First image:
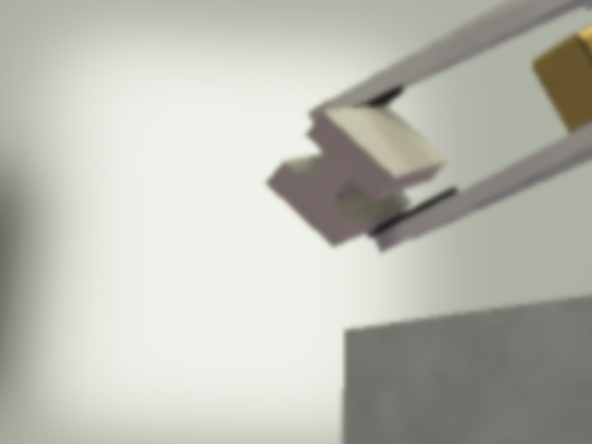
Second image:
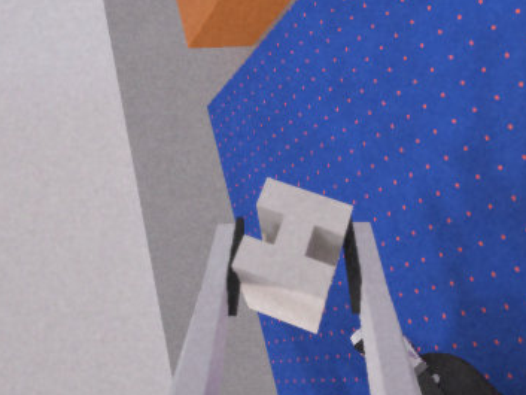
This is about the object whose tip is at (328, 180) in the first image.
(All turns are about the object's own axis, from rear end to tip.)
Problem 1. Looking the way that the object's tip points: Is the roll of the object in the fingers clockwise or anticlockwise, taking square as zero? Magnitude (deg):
Clockwise, 19.9 deg
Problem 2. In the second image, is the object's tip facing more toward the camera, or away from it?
Away
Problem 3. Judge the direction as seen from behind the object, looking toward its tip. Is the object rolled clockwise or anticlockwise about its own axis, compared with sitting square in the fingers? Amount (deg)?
Clockwise, 19.9 deg
